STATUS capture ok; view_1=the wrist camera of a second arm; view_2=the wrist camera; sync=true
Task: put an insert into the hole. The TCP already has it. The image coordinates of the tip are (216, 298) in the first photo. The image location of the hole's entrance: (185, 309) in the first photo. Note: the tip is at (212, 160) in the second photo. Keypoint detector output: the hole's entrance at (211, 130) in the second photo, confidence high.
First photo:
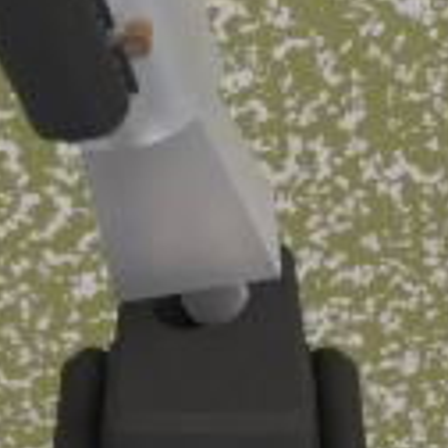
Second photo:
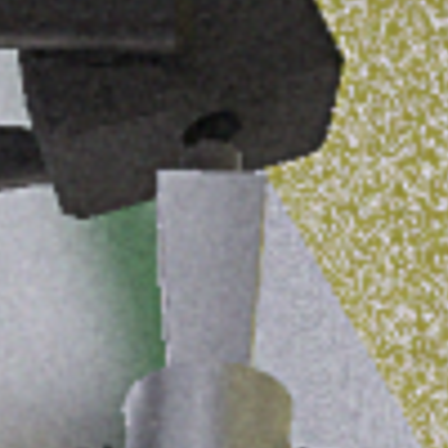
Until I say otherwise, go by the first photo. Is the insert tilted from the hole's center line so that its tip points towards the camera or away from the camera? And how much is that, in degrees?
20 deg away
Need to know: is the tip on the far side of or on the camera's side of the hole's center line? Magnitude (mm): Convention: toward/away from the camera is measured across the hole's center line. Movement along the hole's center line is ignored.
0.5 mm to the camera's side
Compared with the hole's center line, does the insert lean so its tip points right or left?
right
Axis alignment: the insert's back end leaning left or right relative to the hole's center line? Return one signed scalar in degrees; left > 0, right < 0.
13
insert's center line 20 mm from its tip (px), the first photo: (170, 178)
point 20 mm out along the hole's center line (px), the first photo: (183, 142)
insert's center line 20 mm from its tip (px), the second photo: (210, 302)
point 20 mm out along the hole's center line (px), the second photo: (278, 286)
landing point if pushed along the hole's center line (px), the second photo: (206, 148)
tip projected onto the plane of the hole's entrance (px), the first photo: (216, 312)
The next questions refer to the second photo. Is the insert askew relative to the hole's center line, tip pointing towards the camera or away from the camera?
away
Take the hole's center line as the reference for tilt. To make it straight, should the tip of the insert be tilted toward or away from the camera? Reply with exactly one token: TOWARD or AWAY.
TOWARD
